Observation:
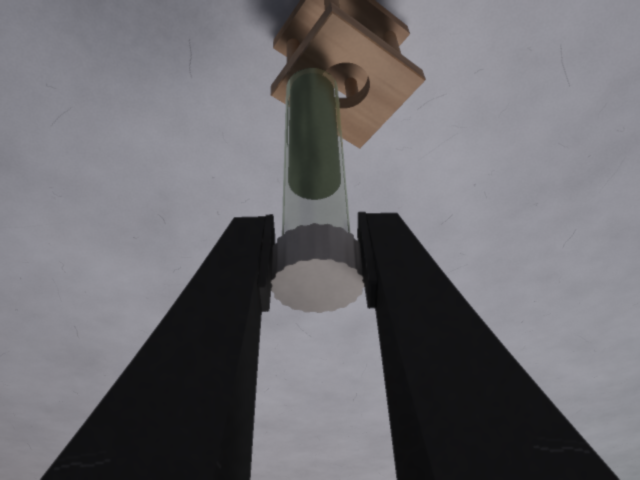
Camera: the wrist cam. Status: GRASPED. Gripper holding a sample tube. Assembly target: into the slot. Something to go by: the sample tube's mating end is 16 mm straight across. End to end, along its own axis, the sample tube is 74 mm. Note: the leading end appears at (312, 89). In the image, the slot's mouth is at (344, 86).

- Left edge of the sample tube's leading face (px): (288, 91)
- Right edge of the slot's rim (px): (370, 83)
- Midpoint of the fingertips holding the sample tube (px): (316, 224)
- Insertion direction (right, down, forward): [-0.04, -0.74, 0.68]
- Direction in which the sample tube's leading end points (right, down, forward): [-0.03, -0.76, 0.65]
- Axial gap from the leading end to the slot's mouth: 8.7 mm
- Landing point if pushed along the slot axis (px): (311, 75)

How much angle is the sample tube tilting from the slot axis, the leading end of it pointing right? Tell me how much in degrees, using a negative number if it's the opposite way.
1

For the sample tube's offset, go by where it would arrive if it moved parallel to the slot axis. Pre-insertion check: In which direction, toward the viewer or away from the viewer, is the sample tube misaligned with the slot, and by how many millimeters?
Toward the viewer, 5.2 mm

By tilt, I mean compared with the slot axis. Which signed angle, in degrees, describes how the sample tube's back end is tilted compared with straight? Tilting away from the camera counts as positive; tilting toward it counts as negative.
+2°

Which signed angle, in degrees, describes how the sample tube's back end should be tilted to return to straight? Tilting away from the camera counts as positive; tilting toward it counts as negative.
-2°
